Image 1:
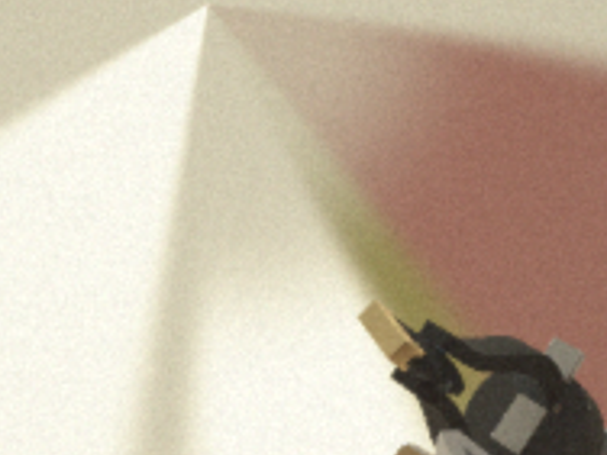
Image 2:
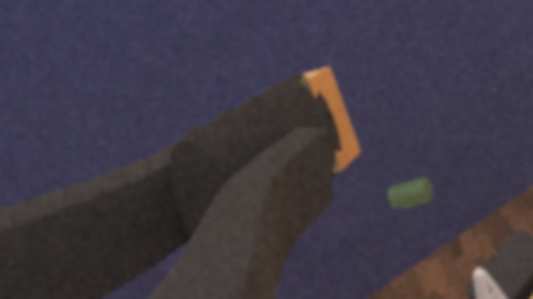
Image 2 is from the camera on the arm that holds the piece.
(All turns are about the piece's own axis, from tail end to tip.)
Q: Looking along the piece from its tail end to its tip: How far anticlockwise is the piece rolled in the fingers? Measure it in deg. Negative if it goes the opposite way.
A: 16
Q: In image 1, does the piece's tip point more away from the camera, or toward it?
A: Toward
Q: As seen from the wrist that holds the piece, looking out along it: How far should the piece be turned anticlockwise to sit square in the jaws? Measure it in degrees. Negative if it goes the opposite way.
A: -16
